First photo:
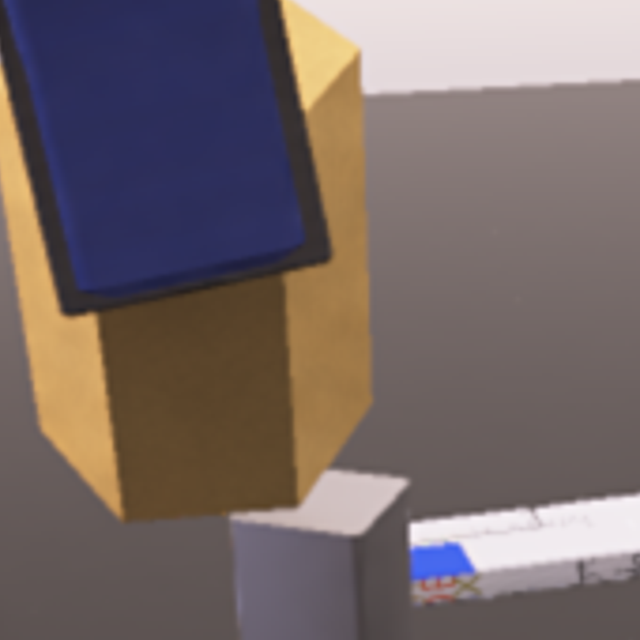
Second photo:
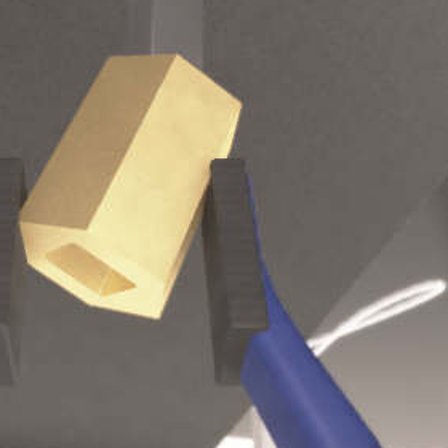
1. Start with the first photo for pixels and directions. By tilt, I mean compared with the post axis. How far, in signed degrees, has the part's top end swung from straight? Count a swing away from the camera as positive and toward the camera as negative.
-20.1°

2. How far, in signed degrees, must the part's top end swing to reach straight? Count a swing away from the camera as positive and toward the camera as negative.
+20.1°

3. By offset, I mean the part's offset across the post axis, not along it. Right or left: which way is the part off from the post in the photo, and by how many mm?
Left, 9.7 mm

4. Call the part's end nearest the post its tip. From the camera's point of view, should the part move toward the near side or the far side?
Toward the near side.

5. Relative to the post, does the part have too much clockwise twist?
Yes.

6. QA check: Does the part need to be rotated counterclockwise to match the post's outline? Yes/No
Yes

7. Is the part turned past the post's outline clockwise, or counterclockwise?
clockwise
